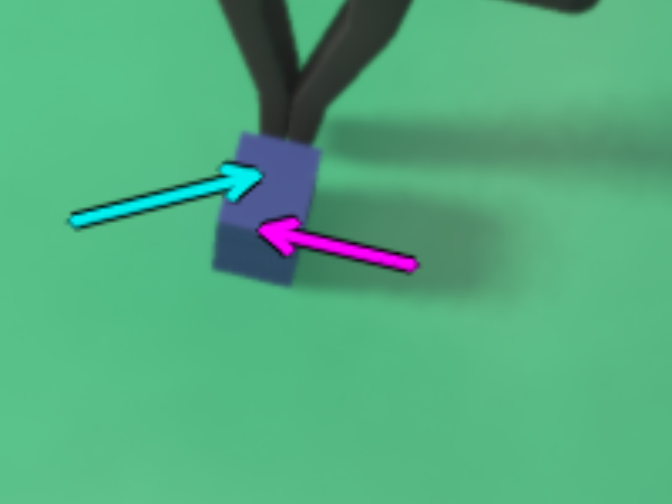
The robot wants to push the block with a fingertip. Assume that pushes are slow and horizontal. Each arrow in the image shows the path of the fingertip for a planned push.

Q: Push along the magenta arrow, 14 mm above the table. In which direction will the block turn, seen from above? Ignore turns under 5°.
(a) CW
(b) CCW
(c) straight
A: a
